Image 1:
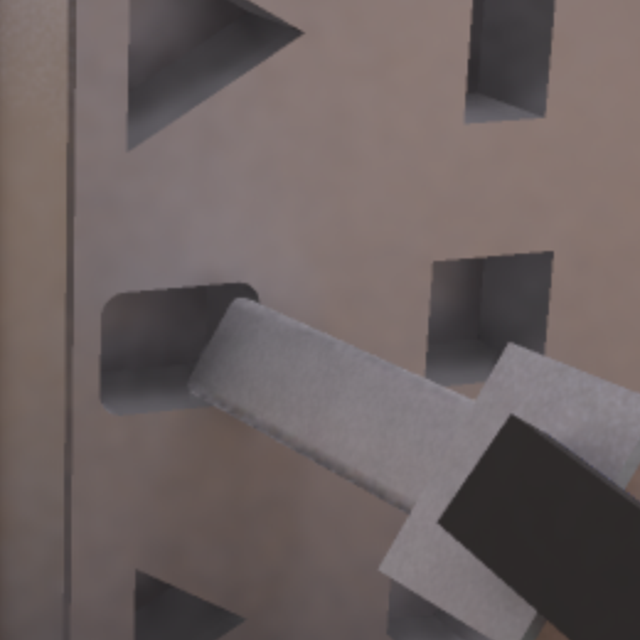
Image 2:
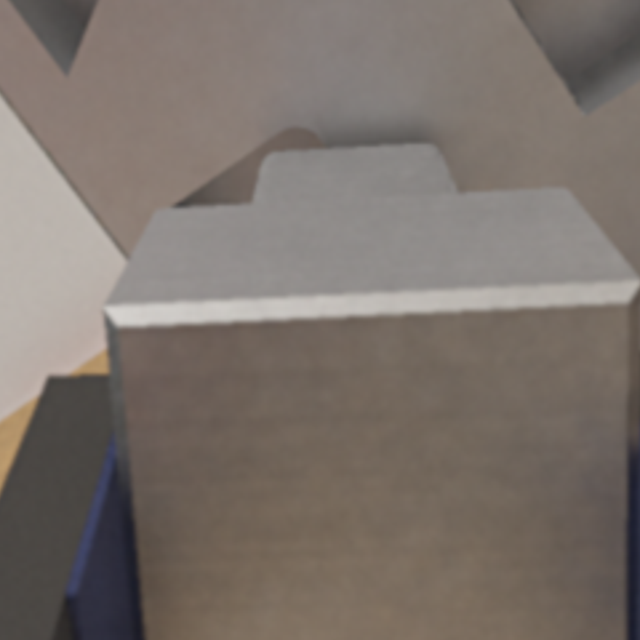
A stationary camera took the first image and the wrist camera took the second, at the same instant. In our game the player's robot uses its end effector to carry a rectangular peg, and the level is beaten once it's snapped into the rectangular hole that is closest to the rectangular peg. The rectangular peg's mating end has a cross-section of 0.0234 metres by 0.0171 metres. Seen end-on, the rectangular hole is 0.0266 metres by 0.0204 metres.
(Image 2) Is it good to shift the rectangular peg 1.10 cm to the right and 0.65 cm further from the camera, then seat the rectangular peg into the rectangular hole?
Not yet. That move goes the wrong way. Swing the rectangular peg's rear end 5.1° further from the camera, pivoting on its tip. Twist it 32.0° anticlockwise, as seen from its rear end. Move the rectangular peg 1.10 cm to the left and 0.65 cm further from the camera. Then guide it straight in.
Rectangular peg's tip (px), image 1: (266, 371)
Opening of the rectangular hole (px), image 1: (179, 349)
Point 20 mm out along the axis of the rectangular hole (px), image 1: (226, 386)
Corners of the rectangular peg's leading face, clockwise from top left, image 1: (237, 292), (347, 355), (294, 448), (183, 388)
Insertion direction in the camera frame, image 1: [-0.23, -0.36, 0.91]
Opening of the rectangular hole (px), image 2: (266, 231)
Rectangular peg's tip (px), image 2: (353, 212)
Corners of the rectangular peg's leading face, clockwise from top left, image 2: (260, 152), (442, 142), (445, 272), (267, 280)
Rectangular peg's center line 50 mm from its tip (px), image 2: (361, 313)
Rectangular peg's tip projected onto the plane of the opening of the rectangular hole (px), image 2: (354, 199)
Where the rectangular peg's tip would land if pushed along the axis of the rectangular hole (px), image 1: (251, 360)
